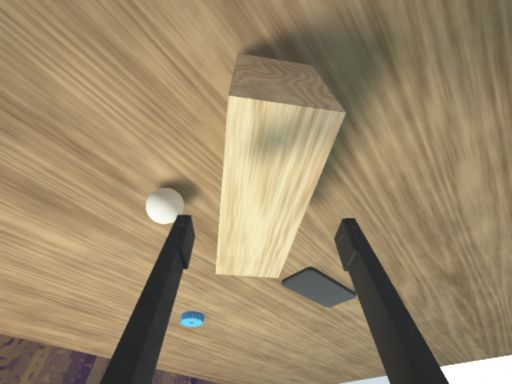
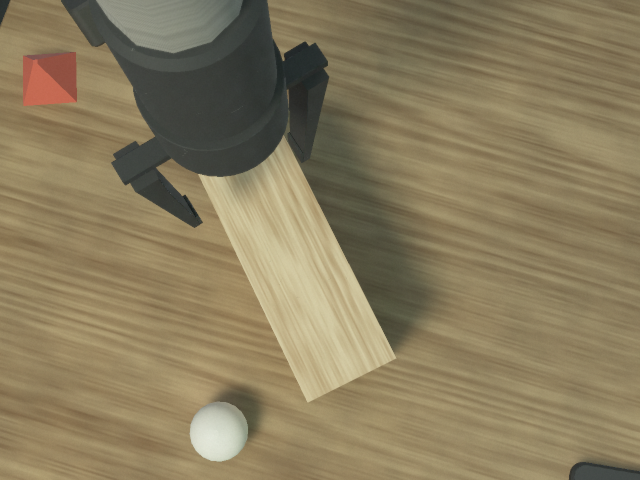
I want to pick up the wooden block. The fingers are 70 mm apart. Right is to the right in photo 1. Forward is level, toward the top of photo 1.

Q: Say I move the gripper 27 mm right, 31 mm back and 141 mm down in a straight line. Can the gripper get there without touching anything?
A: No.
